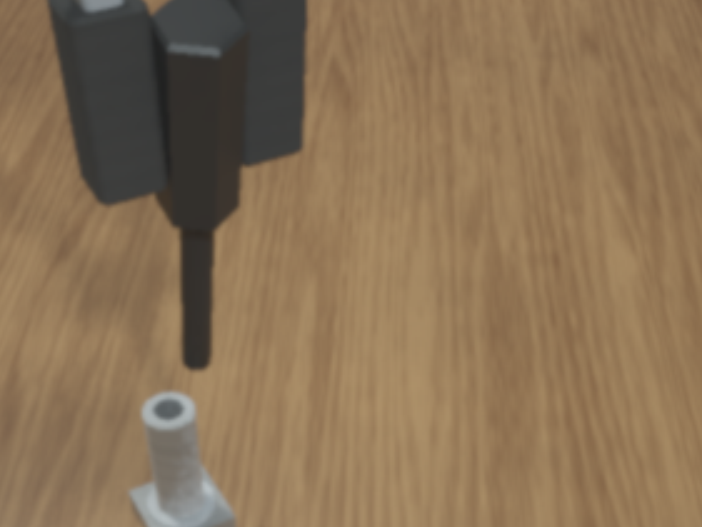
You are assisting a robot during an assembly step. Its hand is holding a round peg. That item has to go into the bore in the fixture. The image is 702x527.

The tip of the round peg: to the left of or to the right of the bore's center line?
Right

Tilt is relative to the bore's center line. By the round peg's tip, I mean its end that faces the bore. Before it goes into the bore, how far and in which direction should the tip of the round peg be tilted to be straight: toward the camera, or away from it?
11° toward the camera

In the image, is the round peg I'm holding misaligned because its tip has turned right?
No

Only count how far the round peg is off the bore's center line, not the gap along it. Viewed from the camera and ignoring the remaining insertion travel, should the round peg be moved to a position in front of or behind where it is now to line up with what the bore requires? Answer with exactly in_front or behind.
in_front
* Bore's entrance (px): (168, 409)
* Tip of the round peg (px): (196, 359)
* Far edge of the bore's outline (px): (167, 398)
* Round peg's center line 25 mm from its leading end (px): (197, 242)
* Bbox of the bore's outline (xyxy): [152, 398, 184, 420]
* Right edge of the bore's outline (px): (184, 407)
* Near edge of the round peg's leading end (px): (197, 371)
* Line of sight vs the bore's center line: 48°
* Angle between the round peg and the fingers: 12°
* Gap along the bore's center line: 6.9 mm
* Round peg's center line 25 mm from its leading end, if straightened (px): (183, 222)
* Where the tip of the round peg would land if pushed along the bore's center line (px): (199, 390)
